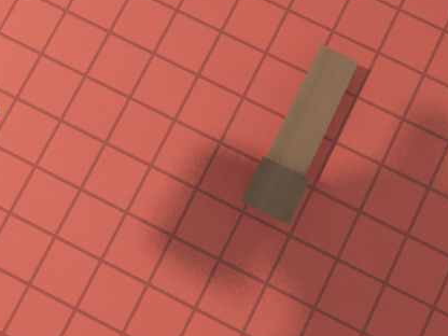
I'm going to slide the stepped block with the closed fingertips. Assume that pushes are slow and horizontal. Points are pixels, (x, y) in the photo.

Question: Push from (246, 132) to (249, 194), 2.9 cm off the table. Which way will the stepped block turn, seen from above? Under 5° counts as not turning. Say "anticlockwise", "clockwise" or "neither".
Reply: anticlockwise

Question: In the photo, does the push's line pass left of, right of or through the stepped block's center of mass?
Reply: Left of it

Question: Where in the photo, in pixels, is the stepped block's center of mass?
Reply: (291, 154)
